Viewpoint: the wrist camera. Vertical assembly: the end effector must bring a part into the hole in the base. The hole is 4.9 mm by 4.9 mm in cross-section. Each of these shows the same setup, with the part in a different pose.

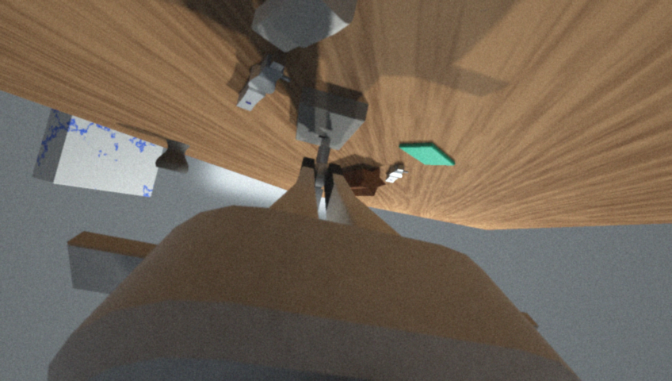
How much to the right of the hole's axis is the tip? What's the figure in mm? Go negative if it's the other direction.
3
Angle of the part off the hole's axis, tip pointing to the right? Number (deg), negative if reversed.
-1
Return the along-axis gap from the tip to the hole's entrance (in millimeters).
0

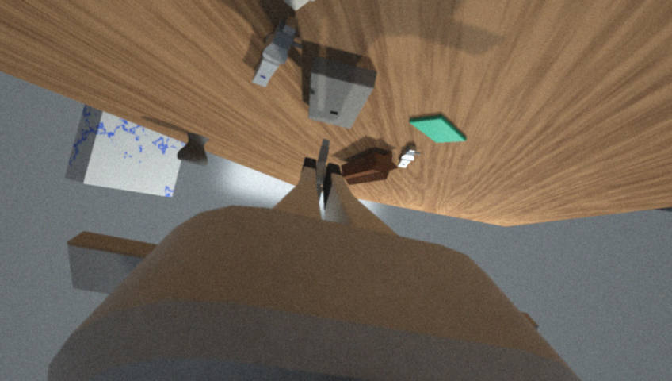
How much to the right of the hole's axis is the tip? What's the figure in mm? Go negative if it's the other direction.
-1
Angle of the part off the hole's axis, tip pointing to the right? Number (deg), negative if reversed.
-1
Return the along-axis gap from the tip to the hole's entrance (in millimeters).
20
